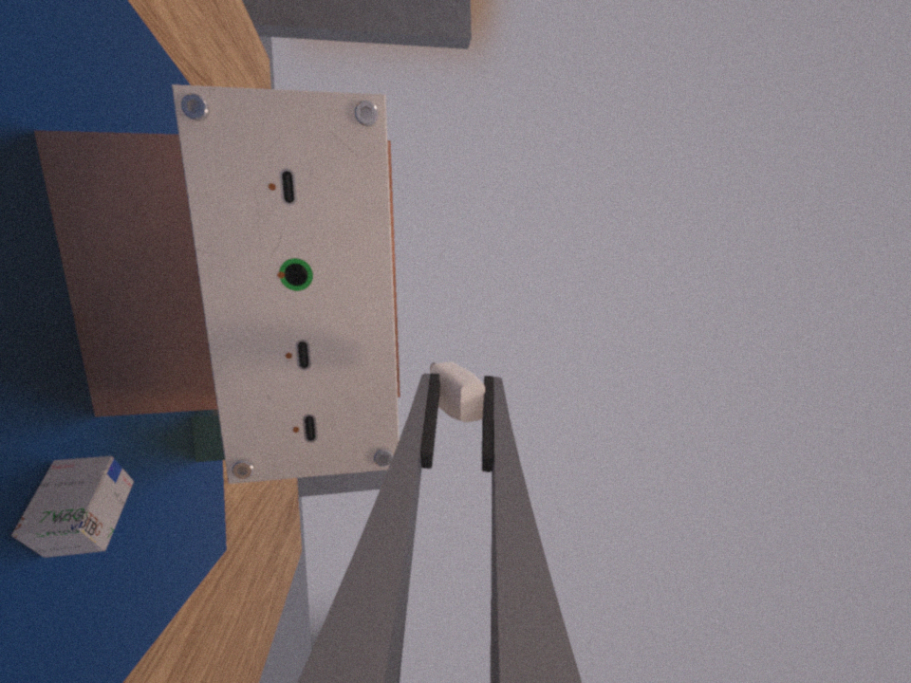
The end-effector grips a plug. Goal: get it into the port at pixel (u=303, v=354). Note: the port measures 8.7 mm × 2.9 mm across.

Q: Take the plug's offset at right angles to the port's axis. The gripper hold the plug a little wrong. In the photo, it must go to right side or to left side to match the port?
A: Left side

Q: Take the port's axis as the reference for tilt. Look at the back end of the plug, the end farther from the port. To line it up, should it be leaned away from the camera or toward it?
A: Away

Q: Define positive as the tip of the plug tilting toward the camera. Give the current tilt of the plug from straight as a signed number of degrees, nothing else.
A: -4

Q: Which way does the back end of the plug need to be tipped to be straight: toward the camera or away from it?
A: The back end needs to be tipped away from the camera.

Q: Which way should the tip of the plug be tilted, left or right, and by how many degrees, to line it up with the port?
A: Right, 15 degrees

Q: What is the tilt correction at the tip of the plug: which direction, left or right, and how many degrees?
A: Right, 15°

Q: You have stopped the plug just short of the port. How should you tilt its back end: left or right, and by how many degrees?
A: Left, 15°
